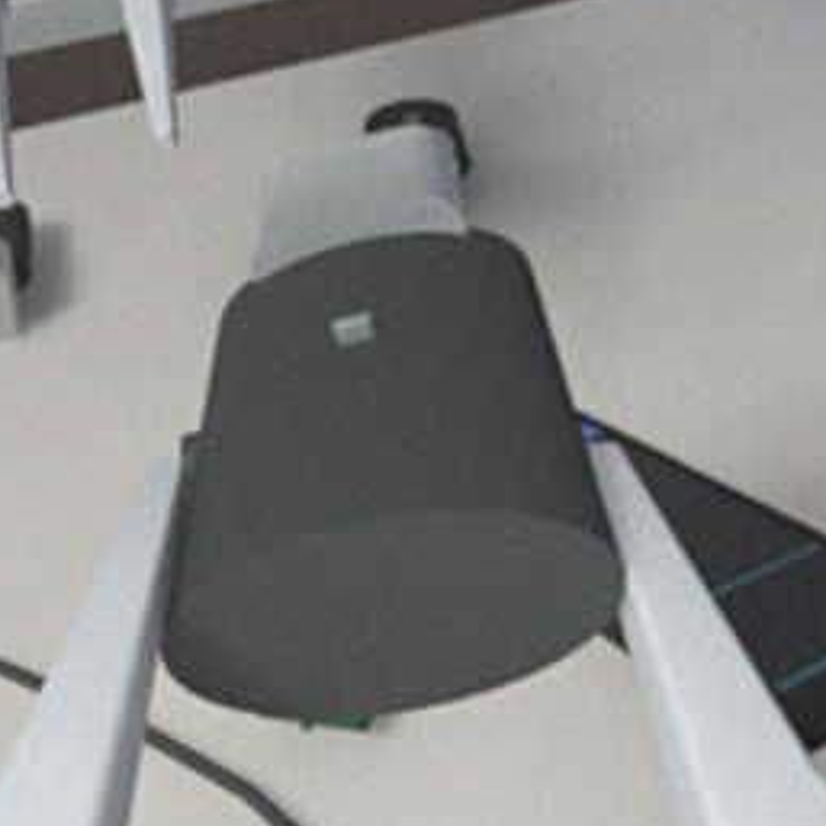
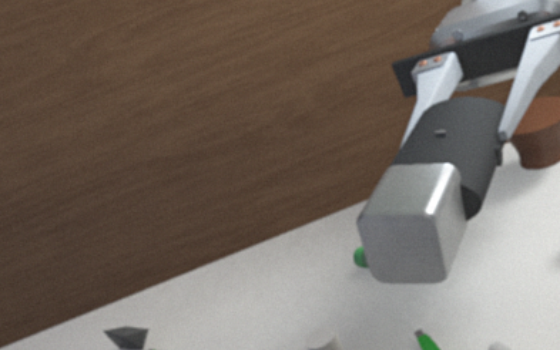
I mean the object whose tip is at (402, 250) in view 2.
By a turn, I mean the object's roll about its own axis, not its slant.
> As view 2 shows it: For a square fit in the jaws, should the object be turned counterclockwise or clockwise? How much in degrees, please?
counterclockwise, 11°
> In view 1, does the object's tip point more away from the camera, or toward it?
away
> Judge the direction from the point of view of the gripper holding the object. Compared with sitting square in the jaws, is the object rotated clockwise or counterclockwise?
counterclockwise
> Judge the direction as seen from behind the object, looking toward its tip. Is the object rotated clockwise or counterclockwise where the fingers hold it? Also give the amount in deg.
counterclockwise, 11°
